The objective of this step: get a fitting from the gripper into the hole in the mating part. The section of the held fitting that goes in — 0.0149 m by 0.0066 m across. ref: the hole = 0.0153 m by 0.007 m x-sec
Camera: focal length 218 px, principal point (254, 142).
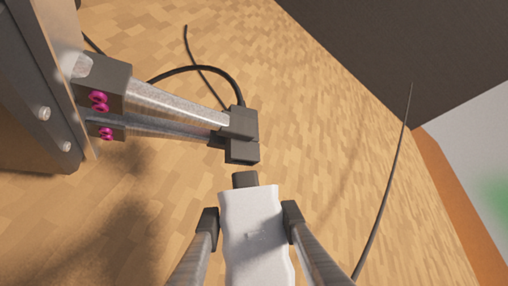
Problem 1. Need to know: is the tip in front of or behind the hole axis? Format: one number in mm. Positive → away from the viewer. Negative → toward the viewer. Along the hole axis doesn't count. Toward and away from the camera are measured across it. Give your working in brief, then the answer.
Tip at (244, 172), hole at (242, 162)
Gap along the axis ≈ 6.5 mm
Pushed straight in, it lands at (244, 161)
Its miss has a component of 1.2 px toward the viewer
Scale that way ≈ 0.53 px/mm
Offset = 1.2 / 0.53 = 2.3 mm
=> -2.3
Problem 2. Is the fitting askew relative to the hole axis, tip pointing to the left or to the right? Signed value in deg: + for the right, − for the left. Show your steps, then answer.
Tip at (244, 172)
50 mm back along its center line: (258, 274)
If it were straight, that would be at (246, 275)
The difference has a component of 11.5 px to the right
At about 2.11 px/mm, that's 11.5 / 2.11 = 5.5 mm
Its tail end leans asin(5.5 / 50) = 6° that way, so its tip points to the left
=> -6
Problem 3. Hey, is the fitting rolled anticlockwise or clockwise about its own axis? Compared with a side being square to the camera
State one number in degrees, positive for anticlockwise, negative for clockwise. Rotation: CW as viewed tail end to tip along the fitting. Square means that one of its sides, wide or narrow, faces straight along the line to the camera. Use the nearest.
-8
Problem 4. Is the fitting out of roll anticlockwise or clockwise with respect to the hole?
anticlockwise
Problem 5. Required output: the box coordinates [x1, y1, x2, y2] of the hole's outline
[229, 160, 254, 165]
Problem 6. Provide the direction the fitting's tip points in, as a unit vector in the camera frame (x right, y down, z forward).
[-0.15, -0.91, 0.38]
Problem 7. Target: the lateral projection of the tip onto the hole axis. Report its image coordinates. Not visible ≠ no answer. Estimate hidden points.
(242, 173)
